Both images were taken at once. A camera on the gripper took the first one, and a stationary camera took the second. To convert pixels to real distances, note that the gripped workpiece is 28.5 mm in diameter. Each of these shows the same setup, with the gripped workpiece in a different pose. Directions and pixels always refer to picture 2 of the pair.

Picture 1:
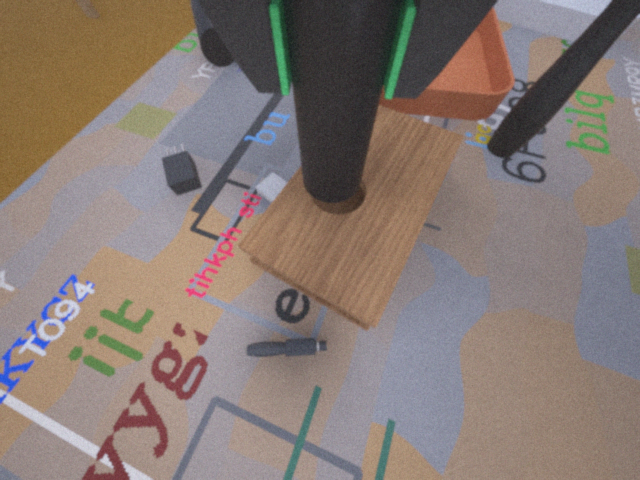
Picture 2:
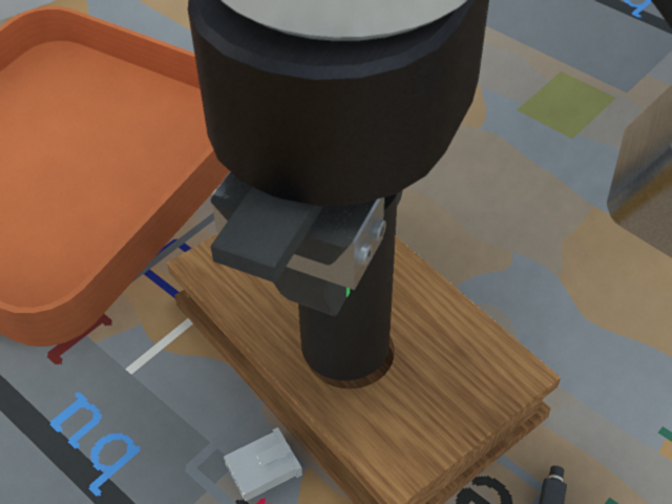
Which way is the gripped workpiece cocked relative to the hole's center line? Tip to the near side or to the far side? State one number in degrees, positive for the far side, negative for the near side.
0
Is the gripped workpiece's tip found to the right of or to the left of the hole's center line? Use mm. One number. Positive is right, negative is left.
-1.5
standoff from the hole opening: 9.1 mm

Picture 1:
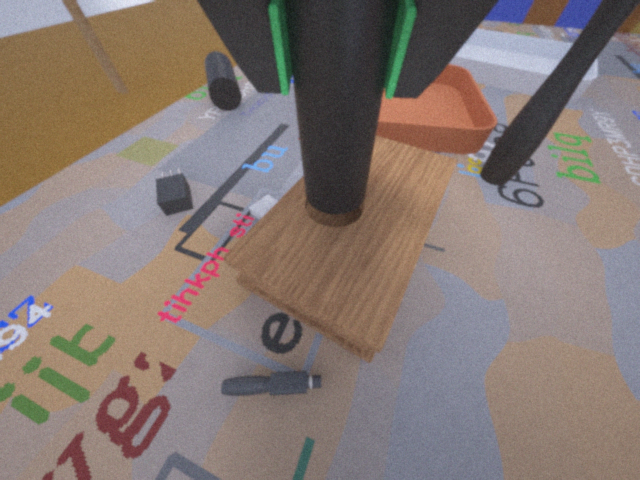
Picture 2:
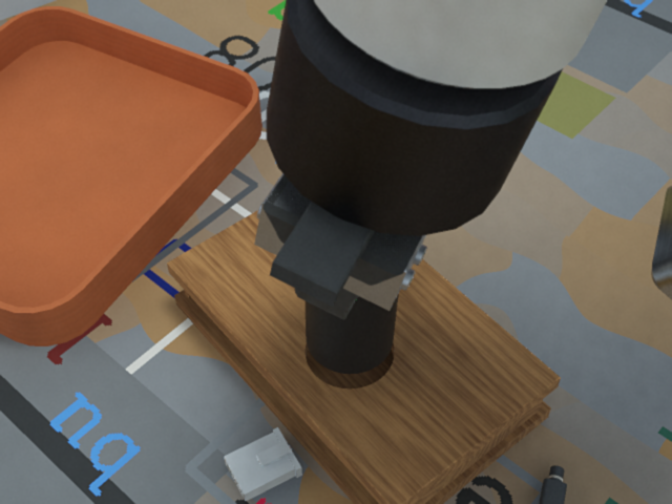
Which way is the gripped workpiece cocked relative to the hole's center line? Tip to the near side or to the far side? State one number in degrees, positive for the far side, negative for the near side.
3
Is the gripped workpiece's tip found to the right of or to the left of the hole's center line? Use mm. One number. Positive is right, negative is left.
0.0
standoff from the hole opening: 8.3 mm

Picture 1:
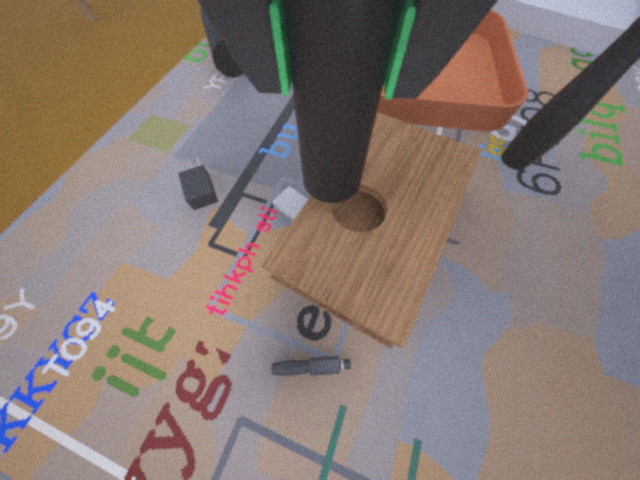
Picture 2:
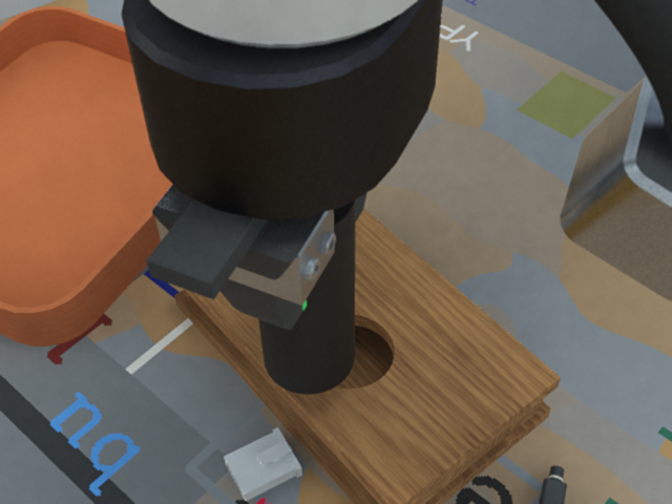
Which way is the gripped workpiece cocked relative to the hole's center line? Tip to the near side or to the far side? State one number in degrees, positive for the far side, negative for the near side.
0
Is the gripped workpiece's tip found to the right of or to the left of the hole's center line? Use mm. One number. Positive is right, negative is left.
-13.1
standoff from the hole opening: 13.1 mm
